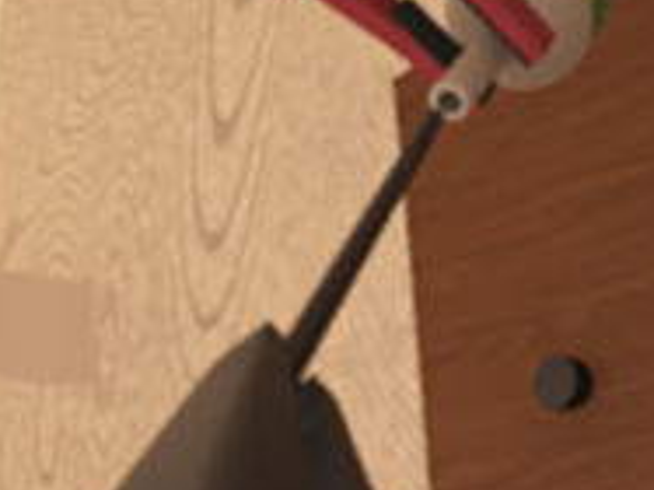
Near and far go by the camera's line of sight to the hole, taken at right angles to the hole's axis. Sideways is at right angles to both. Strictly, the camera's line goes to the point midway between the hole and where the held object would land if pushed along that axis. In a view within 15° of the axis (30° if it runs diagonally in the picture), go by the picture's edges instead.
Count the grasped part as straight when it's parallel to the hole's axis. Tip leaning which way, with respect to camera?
Away from the camera.

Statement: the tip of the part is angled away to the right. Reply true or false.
false

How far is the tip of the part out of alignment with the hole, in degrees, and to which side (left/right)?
3 degrees, left
